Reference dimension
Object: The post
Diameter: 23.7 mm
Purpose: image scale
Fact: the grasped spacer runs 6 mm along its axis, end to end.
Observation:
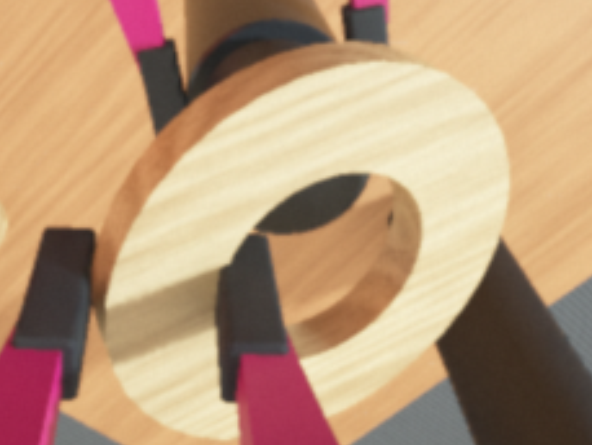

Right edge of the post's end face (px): [361, 155]
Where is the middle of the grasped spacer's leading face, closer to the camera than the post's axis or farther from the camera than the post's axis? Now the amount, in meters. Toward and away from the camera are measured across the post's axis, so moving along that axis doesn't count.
0.0033 m farther
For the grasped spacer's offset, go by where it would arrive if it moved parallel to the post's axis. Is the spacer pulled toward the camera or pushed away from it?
pushed
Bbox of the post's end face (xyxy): [220, 109, 362, 231]
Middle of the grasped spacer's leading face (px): [300, 242]
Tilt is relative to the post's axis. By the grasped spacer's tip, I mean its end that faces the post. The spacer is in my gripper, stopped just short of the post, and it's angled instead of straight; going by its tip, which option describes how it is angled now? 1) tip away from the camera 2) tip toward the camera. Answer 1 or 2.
2
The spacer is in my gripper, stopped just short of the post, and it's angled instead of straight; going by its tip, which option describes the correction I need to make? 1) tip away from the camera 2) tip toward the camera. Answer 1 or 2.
1
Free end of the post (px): [291, 173]
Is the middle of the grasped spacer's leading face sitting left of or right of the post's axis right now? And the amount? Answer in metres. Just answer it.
0.0012 m left
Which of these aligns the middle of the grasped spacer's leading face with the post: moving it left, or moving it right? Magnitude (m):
0.0012 m right
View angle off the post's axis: 32°
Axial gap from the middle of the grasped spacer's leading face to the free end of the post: 0.0112 m
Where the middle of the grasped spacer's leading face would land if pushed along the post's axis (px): [288, 194]
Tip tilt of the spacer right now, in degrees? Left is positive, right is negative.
+19°
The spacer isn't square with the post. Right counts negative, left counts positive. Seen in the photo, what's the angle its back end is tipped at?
-19°
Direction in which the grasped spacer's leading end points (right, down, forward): [-0.38, -0.45, 0.81]
